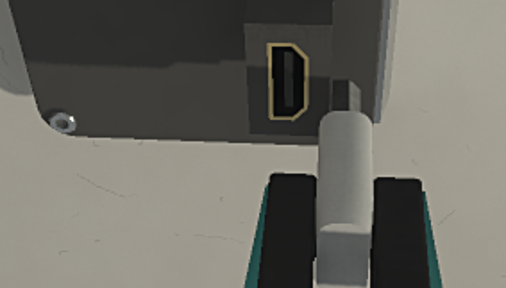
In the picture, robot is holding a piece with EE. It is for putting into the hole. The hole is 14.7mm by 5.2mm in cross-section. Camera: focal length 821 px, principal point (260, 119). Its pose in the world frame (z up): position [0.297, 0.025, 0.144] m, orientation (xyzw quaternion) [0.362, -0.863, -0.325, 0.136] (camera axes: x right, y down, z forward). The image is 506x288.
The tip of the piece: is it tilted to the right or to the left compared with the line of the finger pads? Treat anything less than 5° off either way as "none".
none

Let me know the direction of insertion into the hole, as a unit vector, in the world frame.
[-0.06, -0.06, -1.00]

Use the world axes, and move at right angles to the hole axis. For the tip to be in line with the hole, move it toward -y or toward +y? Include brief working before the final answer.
Move to the right ≈ -9.5 mm, along [-0.70, -0.71, 0.09]
Move away from the viewer ≈ -5.3 mm, along [-0.71, 0.70, 0.00]
y: -9.5 × -0.71 + -5.3 × 0.7 = 3.0 mm
Answer: +y

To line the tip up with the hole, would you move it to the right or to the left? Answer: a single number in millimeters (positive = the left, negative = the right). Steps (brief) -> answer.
Tip at (345, 111), hole at (288, 83)
Gap along the axis ≈ 0.1 mm
Pushed straight in, it lands at (345, 111)
Its miss has a component of 58.3 px to the right
Scale that way ≈ 6.11 px/mm
Offset = 58.3 / 6.11 = 9.5 mm
Answer: 9.5

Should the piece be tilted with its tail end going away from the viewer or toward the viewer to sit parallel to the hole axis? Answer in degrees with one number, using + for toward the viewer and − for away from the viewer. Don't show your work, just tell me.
0

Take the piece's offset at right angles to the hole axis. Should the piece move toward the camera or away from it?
toward

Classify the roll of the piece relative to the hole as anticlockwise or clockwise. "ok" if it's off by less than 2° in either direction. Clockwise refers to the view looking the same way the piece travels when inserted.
ok

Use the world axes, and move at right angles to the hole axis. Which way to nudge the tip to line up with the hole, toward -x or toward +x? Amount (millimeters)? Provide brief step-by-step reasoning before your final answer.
Move to the right ≈ -9.5 mm, along [-0.70, -0.71, 0.09]
Move away from the viewer ≈ -5.3 mm, along [-0.71, 0.70, 0.00]
x: -9.5 × -0.7 + -5.3 × -0.71 = 10.4 mm
Answer: +x, 10.4 mm
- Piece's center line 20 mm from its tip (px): (343, 200)
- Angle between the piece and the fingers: 0°
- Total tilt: 0°
